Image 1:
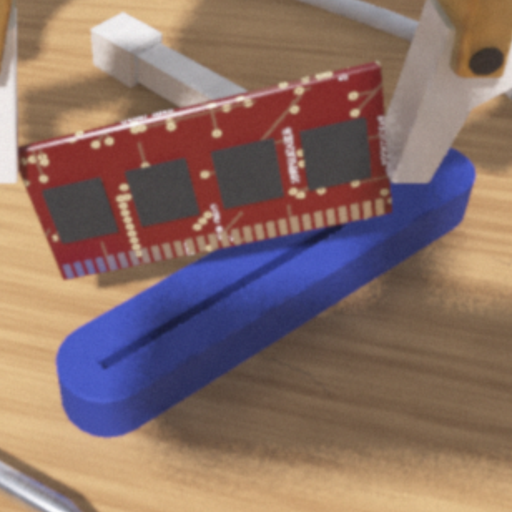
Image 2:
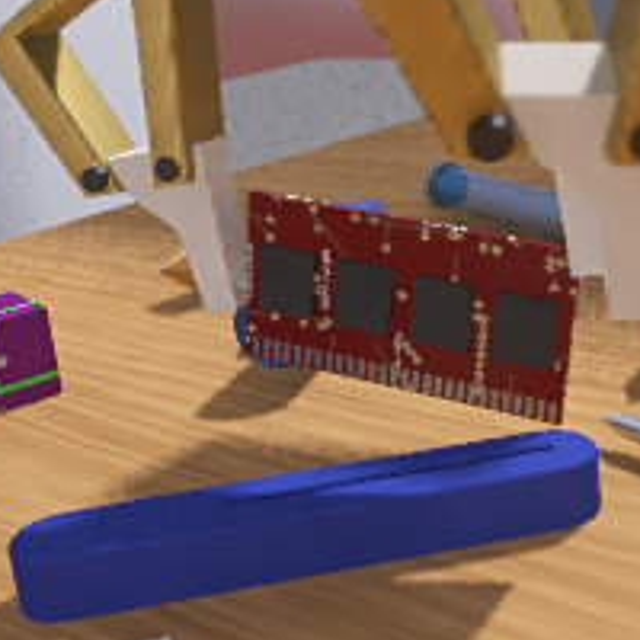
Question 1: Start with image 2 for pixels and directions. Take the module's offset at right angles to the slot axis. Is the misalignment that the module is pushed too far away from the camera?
Yes

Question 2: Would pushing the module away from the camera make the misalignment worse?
Yes

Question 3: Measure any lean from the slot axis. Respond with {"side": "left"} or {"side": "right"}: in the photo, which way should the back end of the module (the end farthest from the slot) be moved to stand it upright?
{"side": "left"}

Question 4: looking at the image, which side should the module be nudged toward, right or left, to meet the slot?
left

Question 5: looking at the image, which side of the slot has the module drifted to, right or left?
right

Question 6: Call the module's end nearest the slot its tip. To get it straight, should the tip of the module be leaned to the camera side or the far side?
Lean it 7° to the camera side.

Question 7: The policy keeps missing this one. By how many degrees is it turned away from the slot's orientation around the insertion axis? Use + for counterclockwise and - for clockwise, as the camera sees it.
-31°

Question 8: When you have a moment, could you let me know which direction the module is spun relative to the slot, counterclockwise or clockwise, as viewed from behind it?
Clockwise
